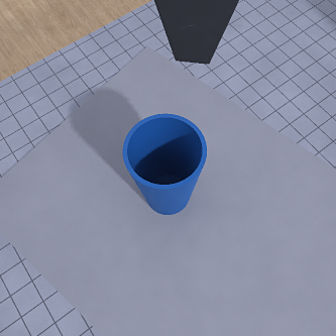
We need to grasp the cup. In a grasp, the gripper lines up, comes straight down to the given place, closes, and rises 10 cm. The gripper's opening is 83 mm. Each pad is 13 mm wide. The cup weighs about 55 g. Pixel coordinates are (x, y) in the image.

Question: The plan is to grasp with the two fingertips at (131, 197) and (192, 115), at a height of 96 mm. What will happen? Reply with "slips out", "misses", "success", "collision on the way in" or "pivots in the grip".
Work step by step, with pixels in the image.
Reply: Way in: clear.
The fingers overlap it by 4 mm from their tips.
Width at the pads: 63 mm
Once gripped, the pads press on it head-on.
Weight: about 55 g
Center of mass: (166, 175), 4 mm horizontally from the middle of where it's gripped
The pads can hold that.
Answer: success
